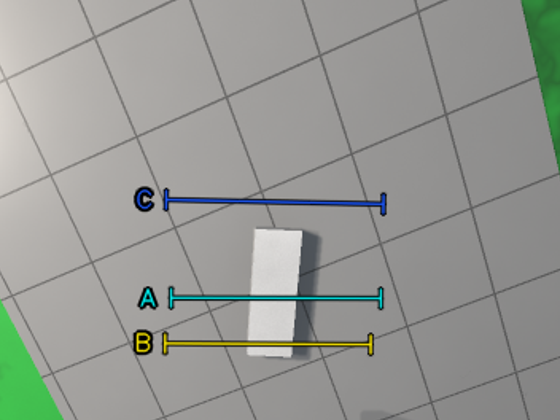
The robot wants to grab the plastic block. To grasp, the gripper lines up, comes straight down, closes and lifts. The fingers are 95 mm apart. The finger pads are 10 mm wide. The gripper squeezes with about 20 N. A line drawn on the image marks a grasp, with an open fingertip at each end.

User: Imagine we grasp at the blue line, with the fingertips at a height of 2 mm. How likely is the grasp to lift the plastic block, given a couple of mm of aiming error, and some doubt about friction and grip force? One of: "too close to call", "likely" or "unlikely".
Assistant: unlikely
